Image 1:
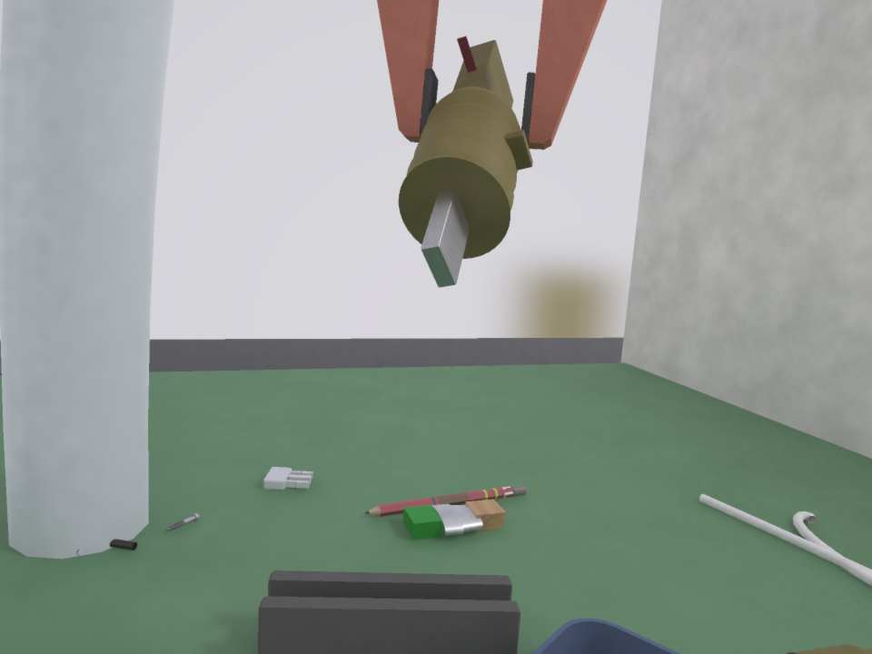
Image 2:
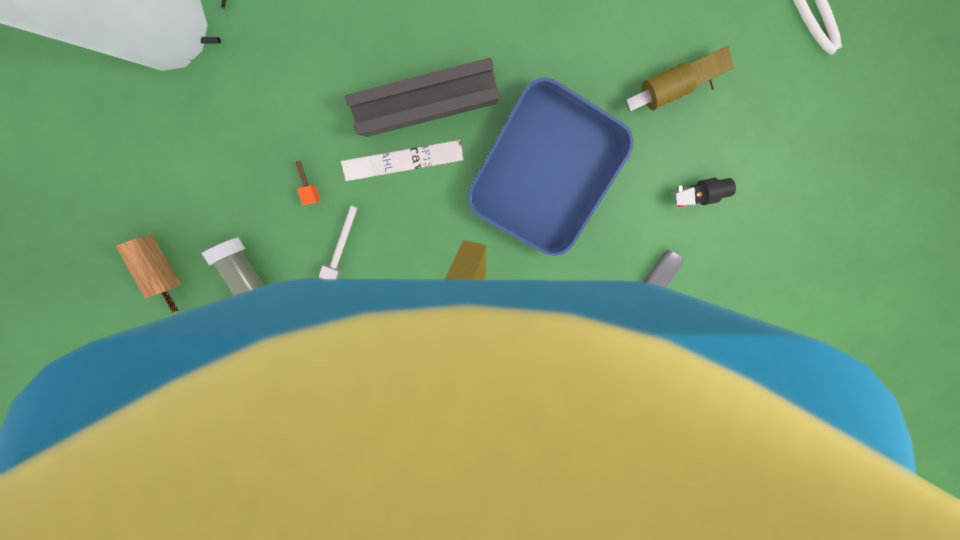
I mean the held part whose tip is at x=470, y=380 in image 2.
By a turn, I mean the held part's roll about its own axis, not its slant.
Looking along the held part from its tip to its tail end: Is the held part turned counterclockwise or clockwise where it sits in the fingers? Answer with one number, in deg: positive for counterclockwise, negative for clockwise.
18
